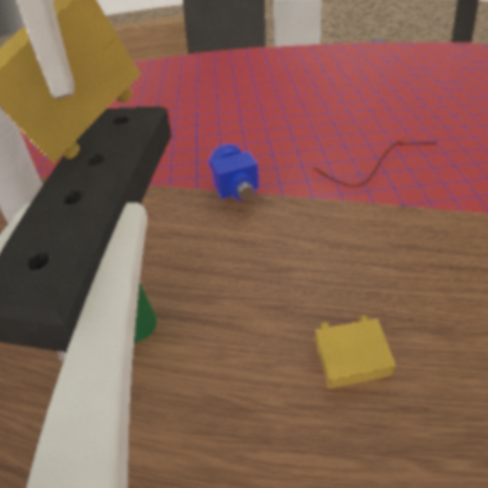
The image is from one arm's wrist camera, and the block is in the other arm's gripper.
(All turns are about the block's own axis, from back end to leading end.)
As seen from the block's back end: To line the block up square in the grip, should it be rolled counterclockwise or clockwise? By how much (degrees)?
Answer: clockwise, 29.1°
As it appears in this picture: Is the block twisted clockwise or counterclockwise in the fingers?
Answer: counterclockwise
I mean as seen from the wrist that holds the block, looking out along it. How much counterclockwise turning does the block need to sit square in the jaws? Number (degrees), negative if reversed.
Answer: -29.1
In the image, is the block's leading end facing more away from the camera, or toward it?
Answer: away
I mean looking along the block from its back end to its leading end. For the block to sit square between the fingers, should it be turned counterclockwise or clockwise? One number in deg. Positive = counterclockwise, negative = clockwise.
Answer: -29.1
